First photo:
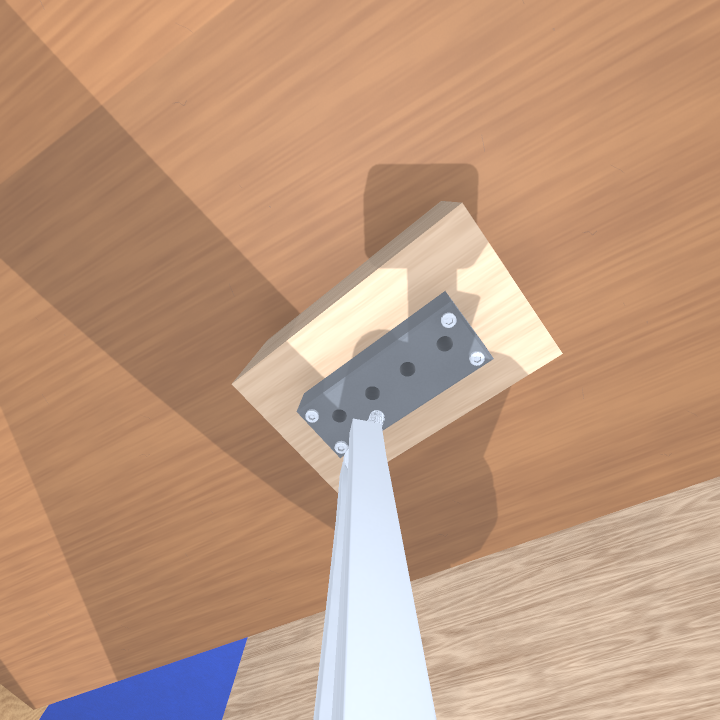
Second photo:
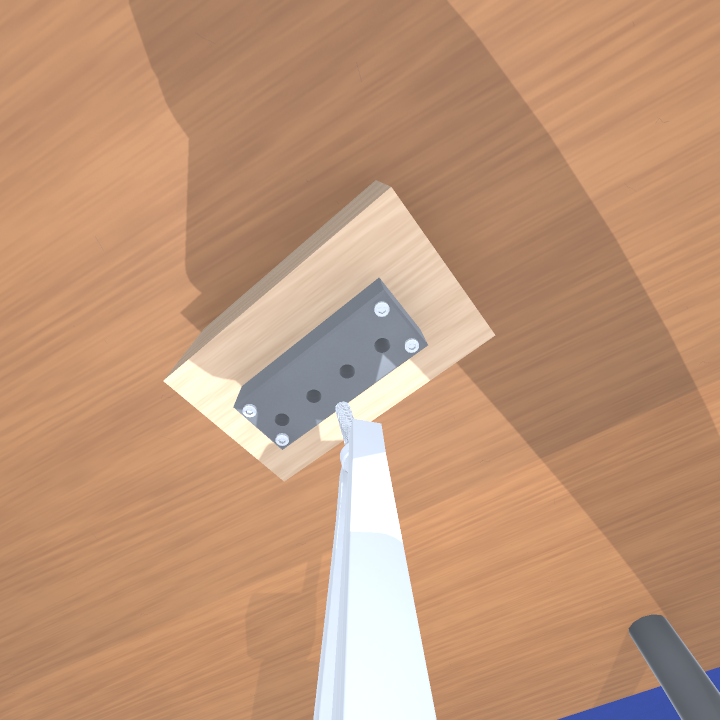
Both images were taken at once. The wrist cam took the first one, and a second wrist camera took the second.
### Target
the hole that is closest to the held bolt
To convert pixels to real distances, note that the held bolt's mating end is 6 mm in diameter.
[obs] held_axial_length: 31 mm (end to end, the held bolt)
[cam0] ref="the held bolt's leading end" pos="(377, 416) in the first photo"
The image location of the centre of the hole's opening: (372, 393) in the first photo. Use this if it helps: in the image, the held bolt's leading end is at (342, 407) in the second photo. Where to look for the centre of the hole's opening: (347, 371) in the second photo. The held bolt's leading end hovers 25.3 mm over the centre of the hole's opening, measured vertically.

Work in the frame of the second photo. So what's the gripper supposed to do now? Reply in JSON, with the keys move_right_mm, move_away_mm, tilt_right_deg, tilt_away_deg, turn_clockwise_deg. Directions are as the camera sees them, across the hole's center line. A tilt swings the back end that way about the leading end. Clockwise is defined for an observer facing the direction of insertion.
{"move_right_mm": 2.7, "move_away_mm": -2.4, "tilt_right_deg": -9, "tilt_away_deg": -2, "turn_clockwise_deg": 0}
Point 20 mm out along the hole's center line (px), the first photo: (371, 415)
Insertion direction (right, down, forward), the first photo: [0.06, -0.37, 0.93]
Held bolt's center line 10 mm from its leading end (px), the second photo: (347, 422)
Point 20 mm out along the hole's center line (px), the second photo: (348, 394)
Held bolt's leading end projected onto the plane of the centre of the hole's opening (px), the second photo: (341, 376)
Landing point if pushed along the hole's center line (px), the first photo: (378, 388)
